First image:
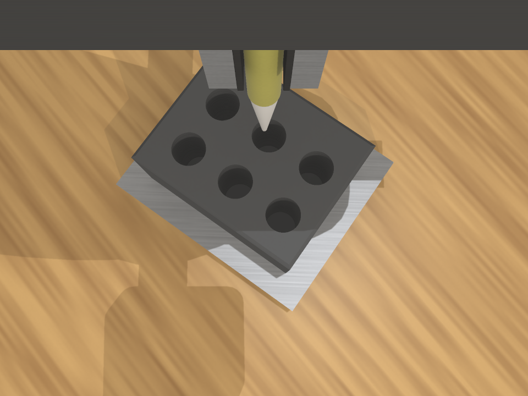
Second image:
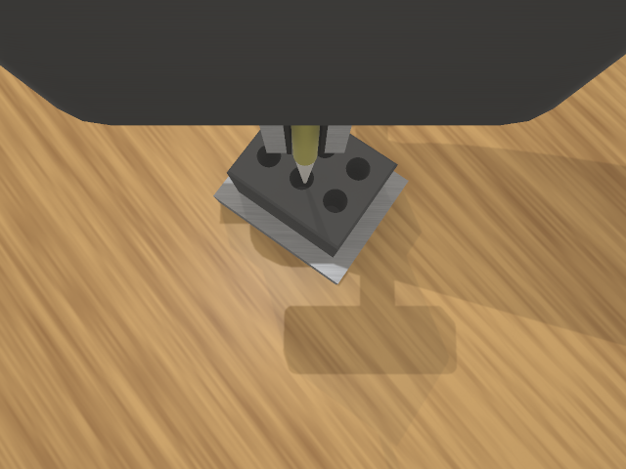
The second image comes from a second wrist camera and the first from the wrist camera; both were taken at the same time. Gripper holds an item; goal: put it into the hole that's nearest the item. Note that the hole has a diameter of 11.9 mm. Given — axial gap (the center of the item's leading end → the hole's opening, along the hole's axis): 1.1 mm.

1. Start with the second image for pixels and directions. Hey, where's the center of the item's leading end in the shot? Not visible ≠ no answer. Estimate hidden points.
(305, 181)
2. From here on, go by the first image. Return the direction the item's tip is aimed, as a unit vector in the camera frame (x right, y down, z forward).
[0.00, 0.18, 0.98]
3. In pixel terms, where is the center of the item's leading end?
(264, 128)
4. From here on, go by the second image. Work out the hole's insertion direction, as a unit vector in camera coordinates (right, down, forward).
[0.00, 0.18, 0.98]
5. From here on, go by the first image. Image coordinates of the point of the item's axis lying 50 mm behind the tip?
(263, 64)
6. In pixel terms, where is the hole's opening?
(268, 135)
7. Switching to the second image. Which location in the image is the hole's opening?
(301, 178)
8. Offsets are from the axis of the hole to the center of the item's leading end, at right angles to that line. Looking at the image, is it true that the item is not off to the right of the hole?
No
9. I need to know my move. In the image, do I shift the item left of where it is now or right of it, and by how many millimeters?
Left of it, 1.5 mm
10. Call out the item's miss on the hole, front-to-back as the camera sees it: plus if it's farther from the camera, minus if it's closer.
-2.2 mm
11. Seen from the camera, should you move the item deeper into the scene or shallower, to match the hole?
Deeper
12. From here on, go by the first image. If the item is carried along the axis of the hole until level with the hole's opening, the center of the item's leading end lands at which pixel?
(264, 129)
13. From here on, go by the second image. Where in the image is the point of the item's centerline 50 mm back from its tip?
(305, 135)
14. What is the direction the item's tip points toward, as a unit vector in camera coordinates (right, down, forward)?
[0.00, 0.18, 0.98]
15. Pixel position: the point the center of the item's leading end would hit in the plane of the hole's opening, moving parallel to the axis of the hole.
(305, 182)
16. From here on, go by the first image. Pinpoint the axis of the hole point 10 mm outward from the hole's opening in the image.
(269, 126)
